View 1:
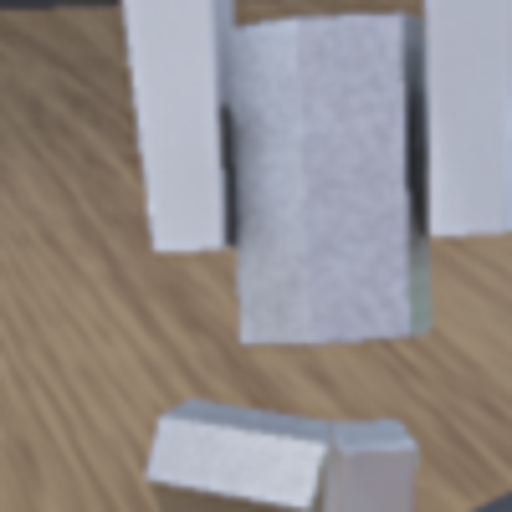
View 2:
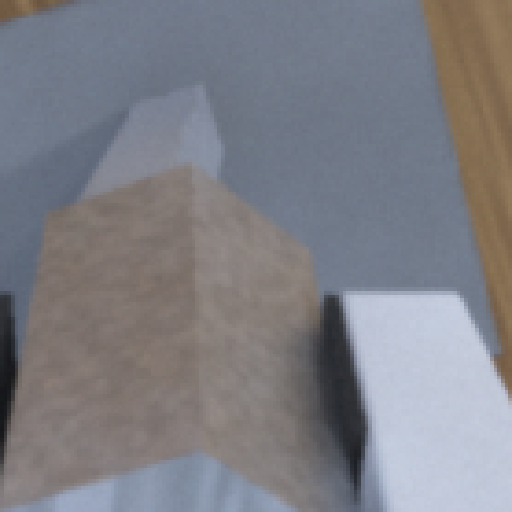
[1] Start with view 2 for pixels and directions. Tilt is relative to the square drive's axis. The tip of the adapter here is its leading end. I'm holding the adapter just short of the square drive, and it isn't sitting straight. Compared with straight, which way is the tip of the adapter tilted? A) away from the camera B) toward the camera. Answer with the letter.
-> B
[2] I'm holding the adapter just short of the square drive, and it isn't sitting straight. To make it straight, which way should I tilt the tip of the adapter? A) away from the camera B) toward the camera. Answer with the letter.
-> A
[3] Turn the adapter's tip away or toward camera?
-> away
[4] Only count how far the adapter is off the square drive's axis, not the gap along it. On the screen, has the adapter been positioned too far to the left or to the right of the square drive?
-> It has been positioned too far to the right.
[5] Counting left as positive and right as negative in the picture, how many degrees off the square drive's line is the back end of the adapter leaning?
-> -8°
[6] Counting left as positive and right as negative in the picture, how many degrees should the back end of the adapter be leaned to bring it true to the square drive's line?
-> 8°
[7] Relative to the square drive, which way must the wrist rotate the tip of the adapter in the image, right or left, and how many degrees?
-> Right, 8 degrees
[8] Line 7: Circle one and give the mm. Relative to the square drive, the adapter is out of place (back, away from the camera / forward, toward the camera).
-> Forward, toward the camera, 2 mm
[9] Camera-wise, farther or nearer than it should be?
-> Nearer
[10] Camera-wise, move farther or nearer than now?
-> Farther
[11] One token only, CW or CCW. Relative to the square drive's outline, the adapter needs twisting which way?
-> CCW
